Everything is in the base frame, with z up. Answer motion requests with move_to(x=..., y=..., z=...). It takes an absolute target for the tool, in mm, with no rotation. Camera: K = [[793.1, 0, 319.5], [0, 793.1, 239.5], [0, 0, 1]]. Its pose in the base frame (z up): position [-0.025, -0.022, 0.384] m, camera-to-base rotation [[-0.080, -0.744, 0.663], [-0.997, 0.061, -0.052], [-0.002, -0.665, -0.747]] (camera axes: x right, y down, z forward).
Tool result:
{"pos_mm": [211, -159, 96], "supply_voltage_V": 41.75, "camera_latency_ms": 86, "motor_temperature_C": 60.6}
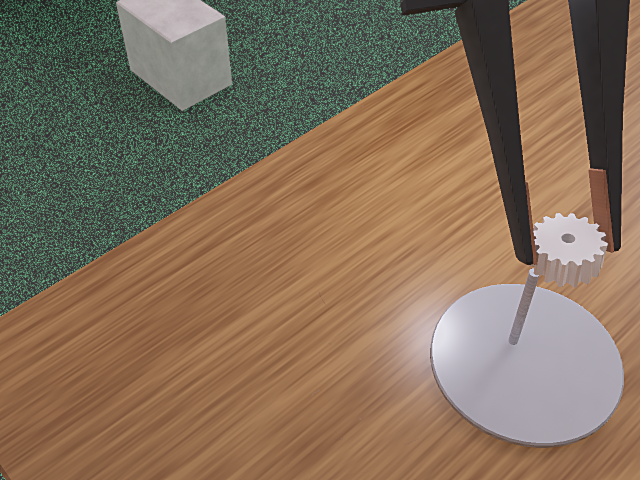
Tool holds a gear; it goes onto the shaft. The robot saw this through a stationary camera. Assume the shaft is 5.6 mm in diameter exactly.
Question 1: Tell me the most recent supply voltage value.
41.75 V

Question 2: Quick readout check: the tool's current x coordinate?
211

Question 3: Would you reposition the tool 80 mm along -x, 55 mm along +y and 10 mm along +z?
move_to(x=131, y=-104, z=106)

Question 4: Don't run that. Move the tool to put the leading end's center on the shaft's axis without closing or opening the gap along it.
move_to(x=223, y=-152, z=96)
